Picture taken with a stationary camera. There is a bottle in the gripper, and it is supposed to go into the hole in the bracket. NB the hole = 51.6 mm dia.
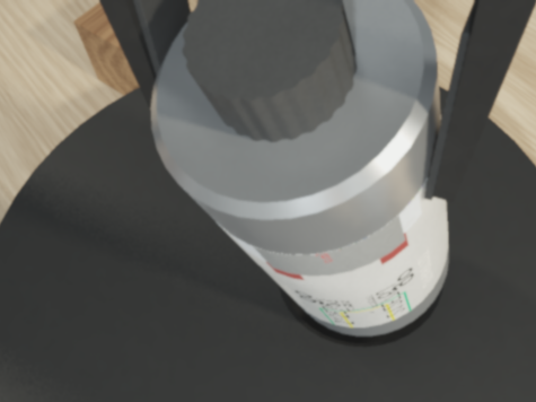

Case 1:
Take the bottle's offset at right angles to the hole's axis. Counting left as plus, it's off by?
-2 mm
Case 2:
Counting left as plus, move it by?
2 mm
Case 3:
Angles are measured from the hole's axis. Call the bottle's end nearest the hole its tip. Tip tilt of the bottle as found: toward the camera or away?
As found, the tip is tilted 13° away from the camera.
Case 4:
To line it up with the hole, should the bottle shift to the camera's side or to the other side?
the other side
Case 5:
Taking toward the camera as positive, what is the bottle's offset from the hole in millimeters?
5 mm
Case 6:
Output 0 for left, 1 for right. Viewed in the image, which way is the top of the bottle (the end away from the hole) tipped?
0
